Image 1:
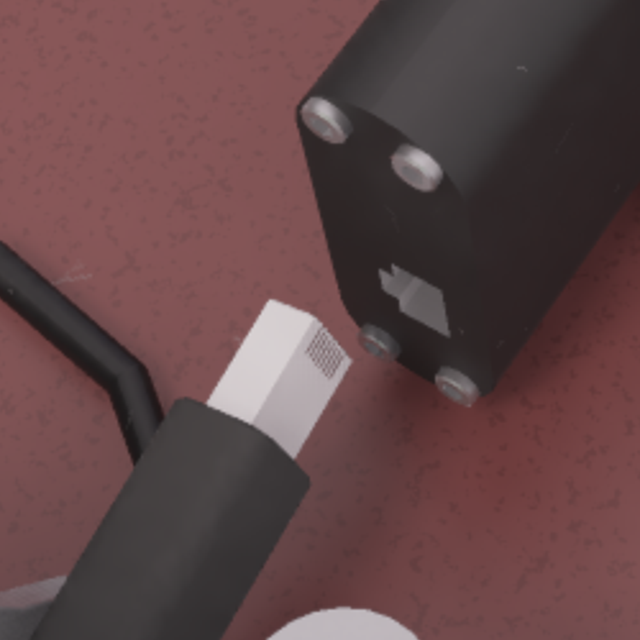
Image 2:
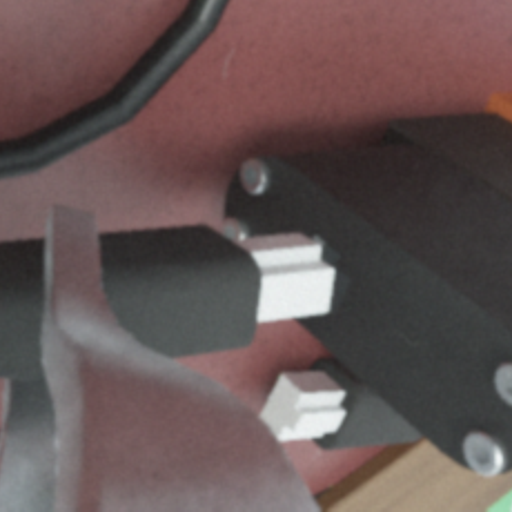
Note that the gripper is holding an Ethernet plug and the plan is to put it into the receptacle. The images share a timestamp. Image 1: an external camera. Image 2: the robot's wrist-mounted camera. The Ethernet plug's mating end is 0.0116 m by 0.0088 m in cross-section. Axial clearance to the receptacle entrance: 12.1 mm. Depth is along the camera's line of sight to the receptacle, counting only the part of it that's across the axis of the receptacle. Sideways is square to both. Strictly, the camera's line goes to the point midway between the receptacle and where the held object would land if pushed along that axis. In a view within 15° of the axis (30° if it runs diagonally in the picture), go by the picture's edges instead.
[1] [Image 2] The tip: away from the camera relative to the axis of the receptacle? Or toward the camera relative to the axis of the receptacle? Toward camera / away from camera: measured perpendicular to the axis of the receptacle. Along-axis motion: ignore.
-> toward
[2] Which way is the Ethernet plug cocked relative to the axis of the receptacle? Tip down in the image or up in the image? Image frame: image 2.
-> down
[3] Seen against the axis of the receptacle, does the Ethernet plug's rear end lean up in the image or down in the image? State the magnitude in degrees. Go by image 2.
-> 2.7 deg up
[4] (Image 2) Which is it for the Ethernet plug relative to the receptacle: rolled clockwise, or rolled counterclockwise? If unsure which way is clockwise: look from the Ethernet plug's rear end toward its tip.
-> counterclockwise
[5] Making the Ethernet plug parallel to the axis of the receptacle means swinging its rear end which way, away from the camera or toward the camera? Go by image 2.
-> toward
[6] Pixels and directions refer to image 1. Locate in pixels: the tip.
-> [312, 328]
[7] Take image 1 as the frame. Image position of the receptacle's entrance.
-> [420, 301]
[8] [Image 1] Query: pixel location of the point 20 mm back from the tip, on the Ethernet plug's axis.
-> [224, 475]
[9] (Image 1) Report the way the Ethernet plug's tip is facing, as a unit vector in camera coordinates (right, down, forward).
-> [0.46, -0.83, 0.31]
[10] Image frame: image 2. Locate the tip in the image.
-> [306, 274]
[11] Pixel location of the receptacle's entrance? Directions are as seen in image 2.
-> [315, 274]
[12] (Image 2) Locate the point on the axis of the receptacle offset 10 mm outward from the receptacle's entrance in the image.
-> [273, 282]
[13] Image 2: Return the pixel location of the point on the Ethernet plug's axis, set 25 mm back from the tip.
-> [167, 290]
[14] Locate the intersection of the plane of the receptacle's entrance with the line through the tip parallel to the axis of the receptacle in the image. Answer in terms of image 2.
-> [358, 264]
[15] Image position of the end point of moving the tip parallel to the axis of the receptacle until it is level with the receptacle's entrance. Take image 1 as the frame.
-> [370, 251]
